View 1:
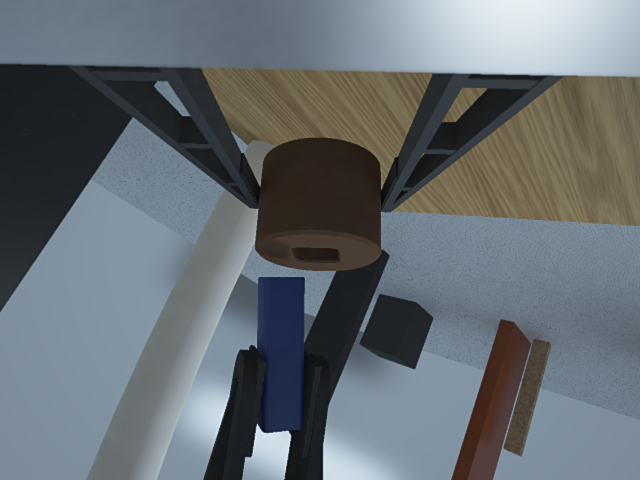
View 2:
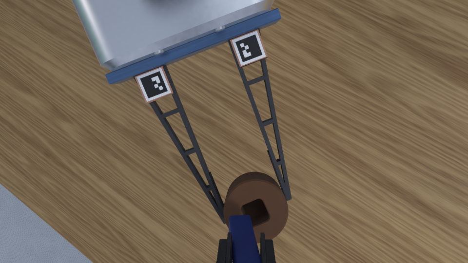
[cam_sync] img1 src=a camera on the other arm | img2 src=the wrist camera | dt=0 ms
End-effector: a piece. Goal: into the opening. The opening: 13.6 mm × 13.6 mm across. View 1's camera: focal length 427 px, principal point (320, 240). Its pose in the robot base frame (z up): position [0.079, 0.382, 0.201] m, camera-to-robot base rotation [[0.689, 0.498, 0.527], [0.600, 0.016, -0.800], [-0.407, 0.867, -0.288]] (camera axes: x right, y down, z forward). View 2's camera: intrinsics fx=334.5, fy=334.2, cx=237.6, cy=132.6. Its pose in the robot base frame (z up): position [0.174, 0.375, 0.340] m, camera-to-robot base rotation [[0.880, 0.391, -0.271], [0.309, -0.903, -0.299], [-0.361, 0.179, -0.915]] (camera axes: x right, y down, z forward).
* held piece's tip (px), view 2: (239, 224)
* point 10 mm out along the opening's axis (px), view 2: (255, 218)
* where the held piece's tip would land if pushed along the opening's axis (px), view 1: (282, 255)
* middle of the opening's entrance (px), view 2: (255, 213)

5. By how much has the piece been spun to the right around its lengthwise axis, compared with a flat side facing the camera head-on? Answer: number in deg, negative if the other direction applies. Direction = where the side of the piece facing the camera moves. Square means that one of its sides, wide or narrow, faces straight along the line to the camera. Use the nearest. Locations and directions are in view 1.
14.6
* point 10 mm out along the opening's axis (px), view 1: (314, 288)
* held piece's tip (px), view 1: (281, 276)
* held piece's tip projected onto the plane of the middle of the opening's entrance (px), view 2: (239, 221)

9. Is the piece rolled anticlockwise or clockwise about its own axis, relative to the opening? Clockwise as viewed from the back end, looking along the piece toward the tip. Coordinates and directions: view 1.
clockwise

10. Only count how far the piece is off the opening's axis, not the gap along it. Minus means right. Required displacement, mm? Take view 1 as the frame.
-9.8 mm

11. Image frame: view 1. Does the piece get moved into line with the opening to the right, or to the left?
right
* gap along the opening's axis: 6.6 mm
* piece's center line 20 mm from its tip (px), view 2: (243, 245)
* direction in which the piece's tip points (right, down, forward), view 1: [0.01, -1.00, 0.09]
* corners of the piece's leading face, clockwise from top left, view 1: (257, 276), (265, 276), (306, 277), (294, 277)

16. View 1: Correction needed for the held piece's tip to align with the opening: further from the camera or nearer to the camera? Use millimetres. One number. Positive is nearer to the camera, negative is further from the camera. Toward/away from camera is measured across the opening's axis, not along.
2.0

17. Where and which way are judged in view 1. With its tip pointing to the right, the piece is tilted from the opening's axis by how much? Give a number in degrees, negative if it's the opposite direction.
-2.8
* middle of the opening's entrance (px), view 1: (315, 255)

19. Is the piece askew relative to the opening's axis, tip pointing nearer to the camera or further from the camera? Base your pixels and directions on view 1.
nearer

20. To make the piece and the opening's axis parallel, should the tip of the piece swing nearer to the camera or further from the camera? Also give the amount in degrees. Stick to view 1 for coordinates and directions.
14.3° further

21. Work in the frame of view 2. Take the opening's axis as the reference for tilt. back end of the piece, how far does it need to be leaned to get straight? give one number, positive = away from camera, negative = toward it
-13.1°

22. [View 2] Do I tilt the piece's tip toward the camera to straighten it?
No.

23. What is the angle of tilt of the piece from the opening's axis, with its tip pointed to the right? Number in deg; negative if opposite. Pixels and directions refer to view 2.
-6.5
